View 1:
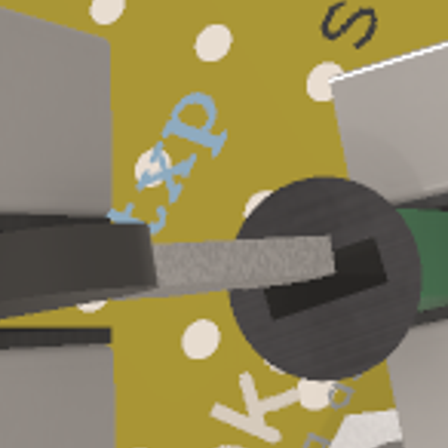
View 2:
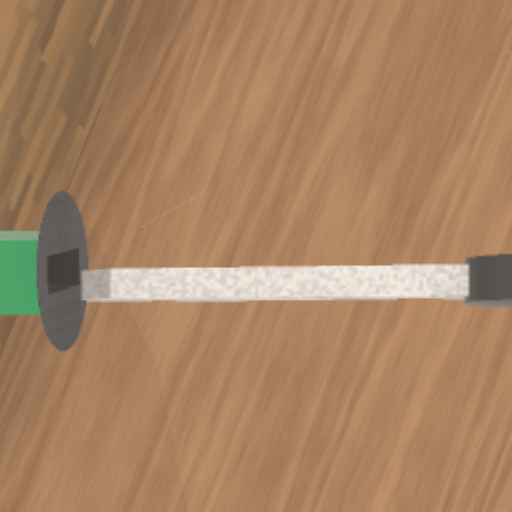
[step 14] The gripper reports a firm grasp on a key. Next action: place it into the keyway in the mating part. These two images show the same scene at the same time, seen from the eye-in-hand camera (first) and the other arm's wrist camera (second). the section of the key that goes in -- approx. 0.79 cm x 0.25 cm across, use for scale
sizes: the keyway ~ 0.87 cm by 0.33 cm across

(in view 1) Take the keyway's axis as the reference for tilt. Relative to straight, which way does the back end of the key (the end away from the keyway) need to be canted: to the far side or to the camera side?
Camera side
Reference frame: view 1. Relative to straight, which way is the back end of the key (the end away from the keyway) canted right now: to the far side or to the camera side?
Far side
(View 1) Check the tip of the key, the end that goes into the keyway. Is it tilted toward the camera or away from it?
Toward the camera
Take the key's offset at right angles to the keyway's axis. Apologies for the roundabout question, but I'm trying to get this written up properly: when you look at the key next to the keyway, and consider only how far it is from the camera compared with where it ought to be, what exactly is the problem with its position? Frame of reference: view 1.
It's too far from the camera
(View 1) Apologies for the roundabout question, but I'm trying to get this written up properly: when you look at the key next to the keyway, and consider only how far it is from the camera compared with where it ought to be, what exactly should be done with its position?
Move it closer to the camera
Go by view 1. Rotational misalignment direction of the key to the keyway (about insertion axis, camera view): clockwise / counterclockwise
clockwise
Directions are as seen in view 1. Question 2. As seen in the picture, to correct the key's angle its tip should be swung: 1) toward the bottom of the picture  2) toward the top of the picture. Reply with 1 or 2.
1
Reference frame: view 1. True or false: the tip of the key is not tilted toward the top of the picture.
False
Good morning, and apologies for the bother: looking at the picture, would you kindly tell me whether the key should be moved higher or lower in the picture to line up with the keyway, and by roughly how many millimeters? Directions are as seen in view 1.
Lower, by 1.1 mm
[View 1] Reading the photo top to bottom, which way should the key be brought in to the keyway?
Toward the bottom
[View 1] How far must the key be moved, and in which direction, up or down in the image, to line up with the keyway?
1.1 mm down
